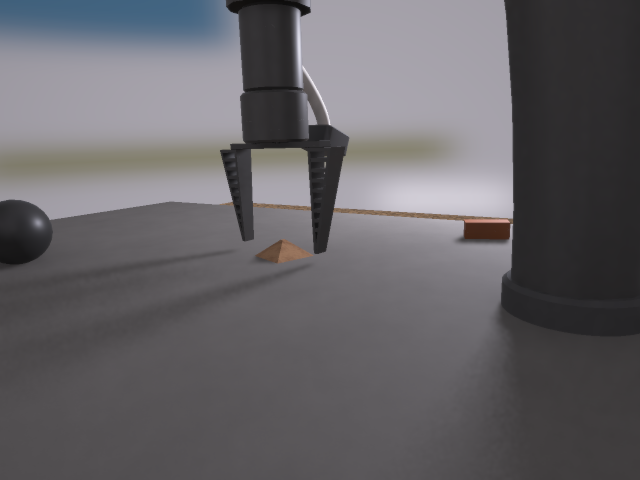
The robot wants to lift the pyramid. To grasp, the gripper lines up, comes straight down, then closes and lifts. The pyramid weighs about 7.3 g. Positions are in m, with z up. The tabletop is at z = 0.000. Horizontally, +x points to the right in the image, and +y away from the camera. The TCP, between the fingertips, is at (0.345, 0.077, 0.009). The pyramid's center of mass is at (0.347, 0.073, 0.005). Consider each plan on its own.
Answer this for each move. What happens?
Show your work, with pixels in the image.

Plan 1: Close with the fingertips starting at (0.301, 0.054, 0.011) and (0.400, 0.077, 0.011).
Open fingertips: (236, 250) and (334, 242)
Their height above the table: 0.011 m
Way in: clear.
The fingers overlap it by 0.006 m from their tips.
They meet a corner or a slope.
That's too steep for friction to hold.
Answer: It slips out of the fingers as they lift.

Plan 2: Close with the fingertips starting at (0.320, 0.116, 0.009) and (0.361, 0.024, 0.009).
Open fingertips: (262, 238) and (294, 258)
Their height above the table: 0.009 m
Way in: clear.
The fingers overlap it by 0.008 m from their tips.
They meet a corner or a slope.
That's too steep for friction to hold.
Answer: It slips out of the fingers as they lift.
